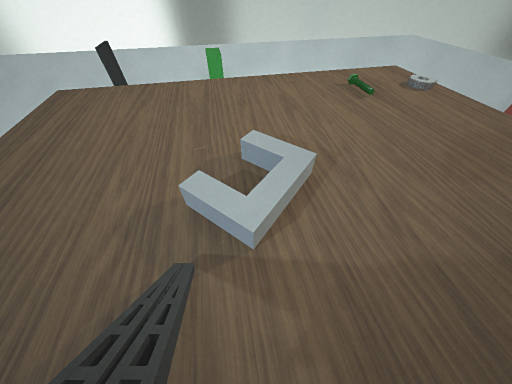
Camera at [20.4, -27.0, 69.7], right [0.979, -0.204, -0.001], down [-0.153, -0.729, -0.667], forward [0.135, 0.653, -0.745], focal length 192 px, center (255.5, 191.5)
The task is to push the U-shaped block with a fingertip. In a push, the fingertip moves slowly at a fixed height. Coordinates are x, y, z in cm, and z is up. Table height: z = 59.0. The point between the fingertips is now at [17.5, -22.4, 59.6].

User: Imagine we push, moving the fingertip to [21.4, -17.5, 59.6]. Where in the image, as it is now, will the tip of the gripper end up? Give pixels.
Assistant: [242, 188]

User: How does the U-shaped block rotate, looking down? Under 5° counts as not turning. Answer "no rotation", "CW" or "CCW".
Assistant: CW
